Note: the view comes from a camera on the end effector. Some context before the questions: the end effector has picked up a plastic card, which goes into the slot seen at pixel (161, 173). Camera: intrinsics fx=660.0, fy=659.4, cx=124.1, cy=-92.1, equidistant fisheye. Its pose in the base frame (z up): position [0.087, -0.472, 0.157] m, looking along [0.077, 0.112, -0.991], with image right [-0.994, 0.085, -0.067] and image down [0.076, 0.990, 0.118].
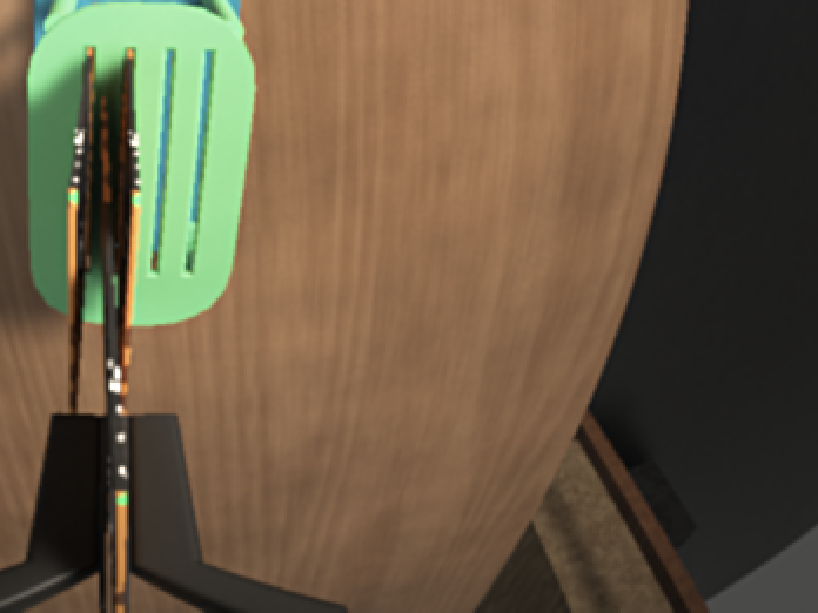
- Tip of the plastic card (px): (103, 213)
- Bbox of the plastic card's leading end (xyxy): [101, 104, 106, 303]
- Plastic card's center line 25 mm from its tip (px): (105, 288)
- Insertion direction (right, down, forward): [-0.01, -0.12, 0.99]
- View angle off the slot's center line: 30°
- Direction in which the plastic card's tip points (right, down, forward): [-0.04, -0.12, 0.99]
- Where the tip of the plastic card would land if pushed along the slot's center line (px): (103, 208)
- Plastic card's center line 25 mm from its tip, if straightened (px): (100, 288)
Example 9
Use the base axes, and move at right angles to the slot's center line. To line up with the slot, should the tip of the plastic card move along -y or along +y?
-y
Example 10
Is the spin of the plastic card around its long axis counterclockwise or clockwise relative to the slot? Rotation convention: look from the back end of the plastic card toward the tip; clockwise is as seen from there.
Counterclockwise
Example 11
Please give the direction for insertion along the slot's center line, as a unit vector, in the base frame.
[0.08, -0.01, -1.00]
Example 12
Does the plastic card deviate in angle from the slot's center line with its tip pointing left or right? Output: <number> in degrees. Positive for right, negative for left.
-2
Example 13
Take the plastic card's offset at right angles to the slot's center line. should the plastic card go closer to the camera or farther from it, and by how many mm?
closer to the camera, 8 mm
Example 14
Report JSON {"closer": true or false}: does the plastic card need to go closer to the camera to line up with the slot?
{"closer": true}
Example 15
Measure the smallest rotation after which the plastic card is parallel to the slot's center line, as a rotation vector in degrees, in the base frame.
[0, 2, 0]
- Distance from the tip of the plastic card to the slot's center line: 15 mm
